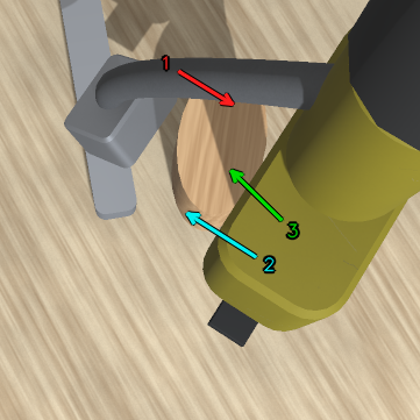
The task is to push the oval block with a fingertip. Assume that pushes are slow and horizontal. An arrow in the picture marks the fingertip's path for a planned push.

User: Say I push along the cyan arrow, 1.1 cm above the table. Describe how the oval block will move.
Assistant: It slides, and turns clockwise by about 20° (seen from above).

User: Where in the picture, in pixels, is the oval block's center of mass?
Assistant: [217, 151]

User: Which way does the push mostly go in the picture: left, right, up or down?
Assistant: left

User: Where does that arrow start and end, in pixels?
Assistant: From [255, 256] to [188, 214]
